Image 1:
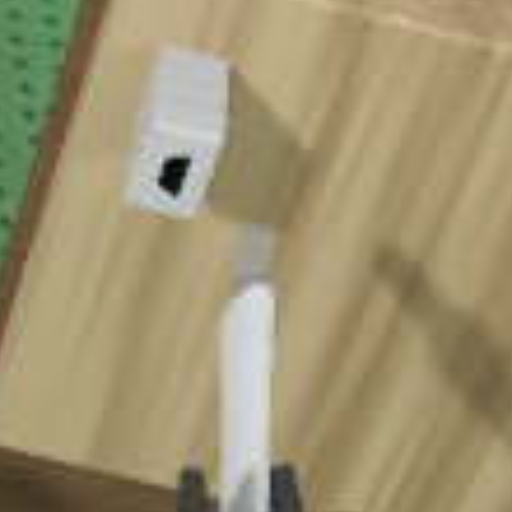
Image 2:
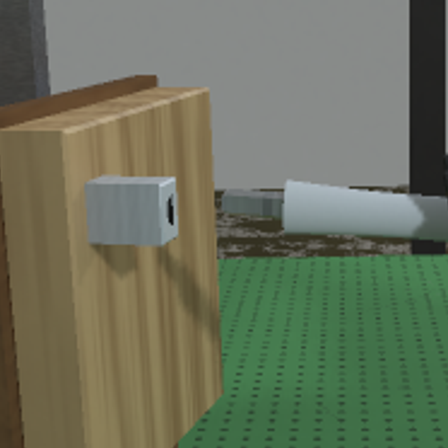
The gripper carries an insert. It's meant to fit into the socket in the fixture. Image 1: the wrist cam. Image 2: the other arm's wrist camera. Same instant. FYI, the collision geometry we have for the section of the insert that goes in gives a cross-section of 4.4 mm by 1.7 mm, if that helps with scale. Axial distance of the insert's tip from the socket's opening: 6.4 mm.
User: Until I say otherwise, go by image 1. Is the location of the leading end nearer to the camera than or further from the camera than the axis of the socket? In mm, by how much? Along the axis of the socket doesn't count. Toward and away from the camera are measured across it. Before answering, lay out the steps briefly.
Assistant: Image 1: leading end at [248, 235], socket at [173, 174]
Image 2: leading end at [223, 202], socket at [170, 211]
Let g be the gap along the axis, d the offset away from image 1's camera, and s the offset to the right in image 1
s ≈ 7.2 mm
In image 1 it looks 4.8 mm out along the axis: 0.6 g + 0.8 d - 0.03 s = 4.8
In image 2 it looks 8.6 mm out along the axis: 0.93 g + 0.16 d + 0.34 s = 8.6
Solving: g = 6.4 mm, d = 1.5 mm
=> 1.5 mm further

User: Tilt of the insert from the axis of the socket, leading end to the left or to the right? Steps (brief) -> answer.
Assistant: Leading end at [248, 235]
30 mm back along its center line: [244, 490]
If it were straight, that would be at [233, 472]
The difference has a component of 12.5 px to the right
At about 12.81 px/mm, that's 12.5 / 12.81 = 1.0 mm
Its back end leans asin(1.0 / 30) = 2° that way, so its leading end points to the left
=> Left

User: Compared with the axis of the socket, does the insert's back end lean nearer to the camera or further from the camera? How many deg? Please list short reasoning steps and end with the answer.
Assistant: Leading end at [248, 235]
30 mm back along its center line: [244, 490]
If it were straight, that would be at [233, 472]
The difference has a component of 18.6 px further from the camera
At about 8.86 px/mm, that's 18.6 / 8.86 = 2.1 mm
Its back end leans asin(2.1 / 30) = 4° that way, so its leading end points nearer to the camera
=> 4° further
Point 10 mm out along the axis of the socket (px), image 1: [166, 242]
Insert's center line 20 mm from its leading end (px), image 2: [343, 211]
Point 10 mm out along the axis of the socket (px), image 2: [229, 212]
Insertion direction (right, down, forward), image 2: [-0.94, -0.04, 0.33]
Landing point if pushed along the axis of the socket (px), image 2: [186, 201]
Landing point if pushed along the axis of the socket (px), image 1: [250, 192]
